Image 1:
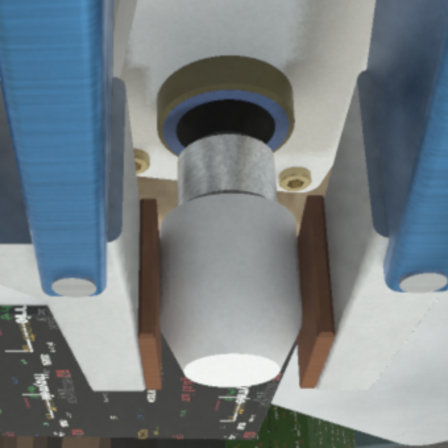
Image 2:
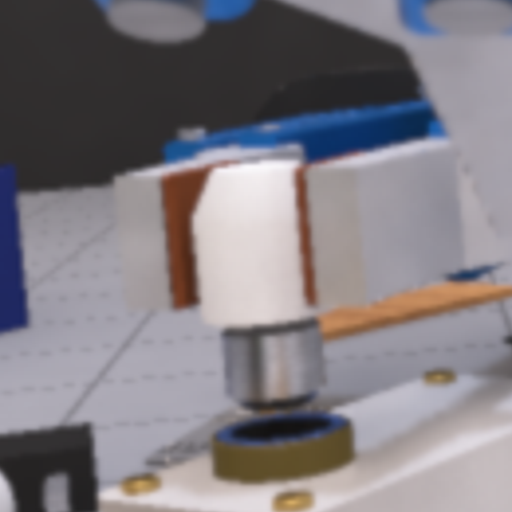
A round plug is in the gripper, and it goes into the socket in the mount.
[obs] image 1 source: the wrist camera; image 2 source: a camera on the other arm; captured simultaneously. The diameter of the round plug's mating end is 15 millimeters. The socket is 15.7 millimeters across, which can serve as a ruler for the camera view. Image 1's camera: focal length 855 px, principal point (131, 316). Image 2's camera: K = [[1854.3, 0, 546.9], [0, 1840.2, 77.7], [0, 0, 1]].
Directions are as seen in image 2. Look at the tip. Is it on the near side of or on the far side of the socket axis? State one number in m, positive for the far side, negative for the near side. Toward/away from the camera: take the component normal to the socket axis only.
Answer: 0.0000

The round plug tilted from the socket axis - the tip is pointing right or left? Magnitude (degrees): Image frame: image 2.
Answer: 0°

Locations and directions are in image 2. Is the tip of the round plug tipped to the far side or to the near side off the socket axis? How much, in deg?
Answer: 0°

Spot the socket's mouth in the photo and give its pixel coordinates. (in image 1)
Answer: (225, 130)

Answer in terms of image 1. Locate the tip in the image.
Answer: (225, 151)

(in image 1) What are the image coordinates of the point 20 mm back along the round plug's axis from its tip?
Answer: (228, 265)

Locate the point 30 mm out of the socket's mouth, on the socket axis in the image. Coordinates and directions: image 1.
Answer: (230, 303)

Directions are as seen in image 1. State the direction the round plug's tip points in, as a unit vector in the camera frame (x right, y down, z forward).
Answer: [0.02, -0.91, 0.40]

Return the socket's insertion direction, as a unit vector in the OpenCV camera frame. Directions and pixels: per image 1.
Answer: [0.02, -0.91, 0.40]

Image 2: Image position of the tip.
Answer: (278, 403)

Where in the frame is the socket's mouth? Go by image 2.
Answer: (281, 428)

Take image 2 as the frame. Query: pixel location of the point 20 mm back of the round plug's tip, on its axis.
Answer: (266, 274)

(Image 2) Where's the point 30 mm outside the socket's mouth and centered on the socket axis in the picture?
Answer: (263, 234)

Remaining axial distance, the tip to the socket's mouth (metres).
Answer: 0.0039 m

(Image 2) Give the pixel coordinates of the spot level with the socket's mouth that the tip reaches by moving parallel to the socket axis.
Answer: (280, 428)

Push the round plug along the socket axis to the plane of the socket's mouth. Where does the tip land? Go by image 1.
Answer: (224, 130)
